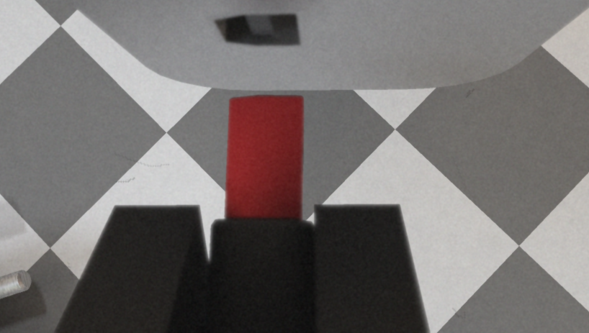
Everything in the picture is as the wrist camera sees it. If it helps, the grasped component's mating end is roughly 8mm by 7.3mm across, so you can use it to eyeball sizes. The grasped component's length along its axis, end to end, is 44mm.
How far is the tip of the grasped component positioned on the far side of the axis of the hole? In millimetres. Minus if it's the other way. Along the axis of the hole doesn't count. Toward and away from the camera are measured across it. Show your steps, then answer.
Tip at x=268, y=105, hole at x=259, y=30
Gap along the axis ≈ 6.5 mm
Pushed straight in, it lands at x=269, y=44
Its miss has a component of 13.5 px farther from the camera
Scale that way ≈ 3.44 px/mm
Offset = 13.5 / 3.44 = 3.9 mm
So: +3.9
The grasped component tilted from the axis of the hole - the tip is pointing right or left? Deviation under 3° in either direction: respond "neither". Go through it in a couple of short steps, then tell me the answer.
Tip at x=268, y=105
20 mm back along its center line: x=262, y=304
If it were straight, that would be at x=266, y=302
The difference has a component of 3.7 px left
At about 10.2 px/mm, that's 3.7 / 10.2 = 0.4 mm
Its rear end leans asin(0.4 / 20) = 1° that way, so its tip points right
So: neither
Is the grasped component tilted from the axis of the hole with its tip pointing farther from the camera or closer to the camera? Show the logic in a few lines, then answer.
If it were straight, the grasped component would be seen about 78° from end-on
It's seen about 75° from end-on
Its rear end leans 78 - 75 = 3° closer to the camera, so its tip points farther from the camera
So: farther
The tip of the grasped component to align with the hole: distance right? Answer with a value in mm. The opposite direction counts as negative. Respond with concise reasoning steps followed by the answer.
Tip at x=268, y=105, hole at x=259, y=30
Gap along the axis ≈ 6.5 mm
Pushed straight in, it lands at x=269, y=44
Its miss has a component of 10.4 px right
Scale that way ≈ 9.91 px/mm
Offset = 10.4 / 9.91 = 1.0 mm
So: -1.0
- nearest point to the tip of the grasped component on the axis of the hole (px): x=258, y=96
